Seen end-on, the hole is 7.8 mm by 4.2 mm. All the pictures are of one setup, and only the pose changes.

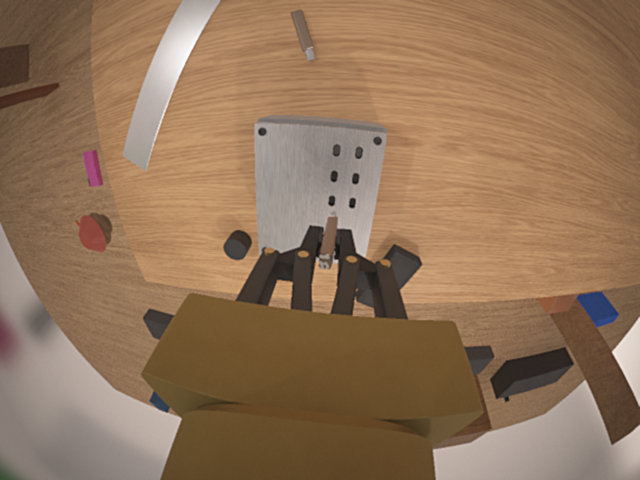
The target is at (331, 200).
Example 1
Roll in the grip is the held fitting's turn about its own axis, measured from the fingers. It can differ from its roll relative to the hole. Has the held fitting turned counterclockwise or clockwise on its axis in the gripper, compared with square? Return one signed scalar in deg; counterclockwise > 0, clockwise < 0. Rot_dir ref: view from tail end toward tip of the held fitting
0.0
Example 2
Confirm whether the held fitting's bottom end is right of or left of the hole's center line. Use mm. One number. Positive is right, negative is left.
2.2
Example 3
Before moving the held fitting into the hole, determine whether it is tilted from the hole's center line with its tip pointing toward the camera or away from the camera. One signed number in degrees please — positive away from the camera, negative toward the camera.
-1.9
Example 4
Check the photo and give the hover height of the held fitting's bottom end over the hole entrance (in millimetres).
23.3 mm

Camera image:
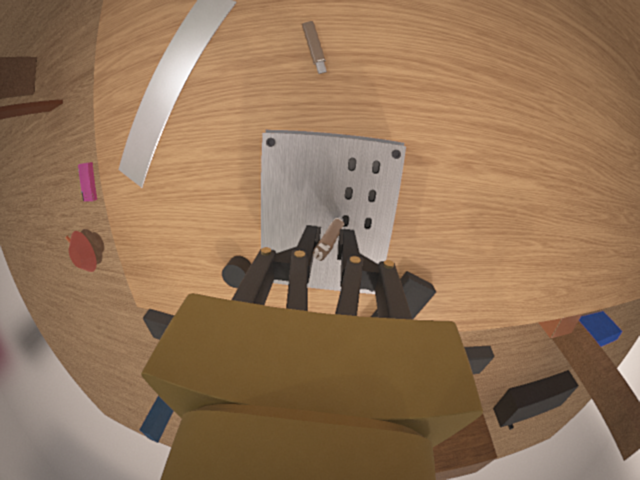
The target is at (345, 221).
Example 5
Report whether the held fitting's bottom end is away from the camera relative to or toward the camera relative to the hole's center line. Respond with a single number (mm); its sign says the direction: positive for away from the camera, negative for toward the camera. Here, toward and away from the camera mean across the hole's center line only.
-0.6
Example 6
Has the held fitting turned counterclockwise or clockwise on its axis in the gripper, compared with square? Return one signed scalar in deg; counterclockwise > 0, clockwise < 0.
-29.9
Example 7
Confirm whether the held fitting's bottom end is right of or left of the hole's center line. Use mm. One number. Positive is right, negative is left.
-4.3
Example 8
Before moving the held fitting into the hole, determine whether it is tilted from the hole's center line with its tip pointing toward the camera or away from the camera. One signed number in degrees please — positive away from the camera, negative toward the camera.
2.0
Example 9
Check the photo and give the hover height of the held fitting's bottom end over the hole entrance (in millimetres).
2.3 mm

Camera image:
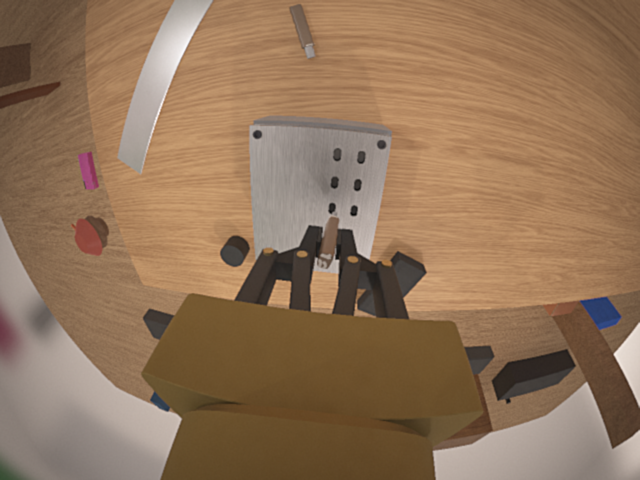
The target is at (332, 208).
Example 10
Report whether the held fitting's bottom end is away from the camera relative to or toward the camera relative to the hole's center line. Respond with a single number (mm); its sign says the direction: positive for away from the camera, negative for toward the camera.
0.0
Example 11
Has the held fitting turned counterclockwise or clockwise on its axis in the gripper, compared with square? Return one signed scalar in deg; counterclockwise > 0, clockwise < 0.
-16.9
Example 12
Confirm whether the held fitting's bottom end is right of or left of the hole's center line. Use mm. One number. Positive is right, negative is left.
1.7
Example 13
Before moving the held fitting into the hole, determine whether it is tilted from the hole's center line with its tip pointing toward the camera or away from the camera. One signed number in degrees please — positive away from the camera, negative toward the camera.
-1.1
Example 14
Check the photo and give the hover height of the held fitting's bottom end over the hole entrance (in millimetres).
10.6 mm

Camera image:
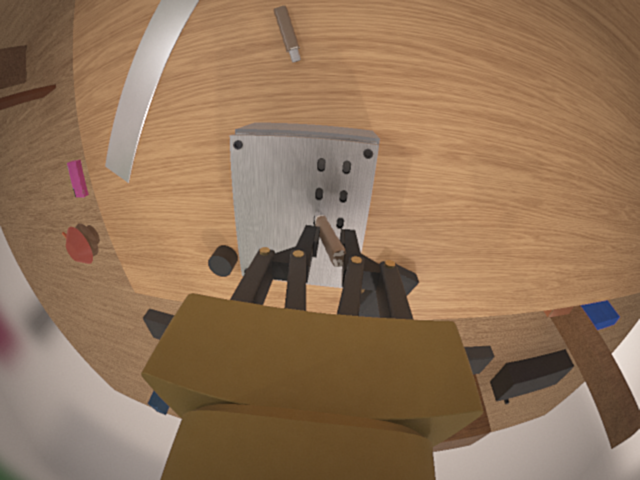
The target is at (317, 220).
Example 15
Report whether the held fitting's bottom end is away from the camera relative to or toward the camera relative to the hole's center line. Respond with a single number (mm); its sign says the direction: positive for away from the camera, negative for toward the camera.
-3.5
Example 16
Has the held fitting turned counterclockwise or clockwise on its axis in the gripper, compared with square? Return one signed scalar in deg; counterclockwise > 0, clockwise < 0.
0.2
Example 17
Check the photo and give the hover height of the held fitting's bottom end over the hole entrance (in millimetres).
0.7 mm

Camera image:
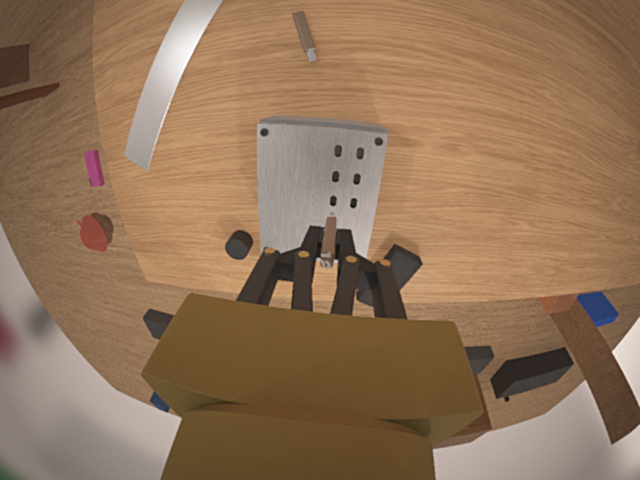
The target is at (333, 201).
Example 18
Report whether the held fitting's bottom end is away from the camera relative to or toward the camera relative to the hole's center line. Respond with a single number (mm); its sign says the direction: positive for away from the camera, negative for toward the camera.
0.0
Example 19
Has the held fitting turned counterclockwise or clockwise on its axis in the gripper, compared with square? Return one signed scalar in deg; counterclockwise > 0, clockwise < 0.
0.0
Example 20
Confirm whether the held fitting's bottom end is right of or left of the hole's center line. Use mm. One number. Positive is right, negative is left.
0.0
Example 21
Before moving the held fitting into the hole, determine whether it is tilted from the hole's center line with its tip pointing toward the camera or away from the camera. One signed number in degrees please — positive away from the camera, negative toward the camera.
0.0
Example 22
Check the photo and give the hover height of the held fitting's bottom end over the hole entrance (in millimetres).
24.8 mm

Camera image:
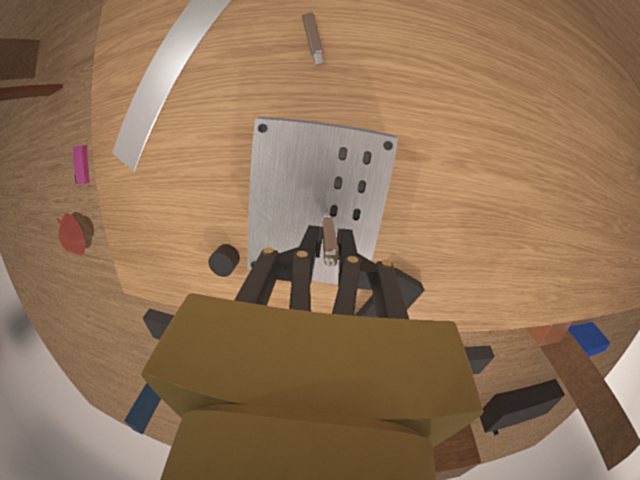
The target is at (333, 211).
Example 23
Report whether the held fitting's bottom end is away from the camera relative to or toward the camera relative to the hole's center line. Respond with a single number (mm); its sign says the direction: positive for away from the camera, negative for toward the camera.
3.9
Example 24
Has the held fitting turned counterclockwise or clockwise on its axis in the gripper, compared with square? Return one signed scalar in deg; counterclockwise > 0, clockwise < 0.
-0.2
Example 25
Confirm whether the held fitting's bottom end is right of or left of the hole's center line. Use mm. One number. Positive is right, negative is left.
-4.0
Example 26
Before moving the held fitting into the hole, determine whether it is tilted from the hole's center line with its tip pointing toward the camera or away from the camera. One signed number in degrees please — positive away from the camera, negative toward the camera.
-4.6
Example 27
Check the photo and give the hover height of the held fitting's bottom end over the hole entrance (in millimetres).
2.3 mm
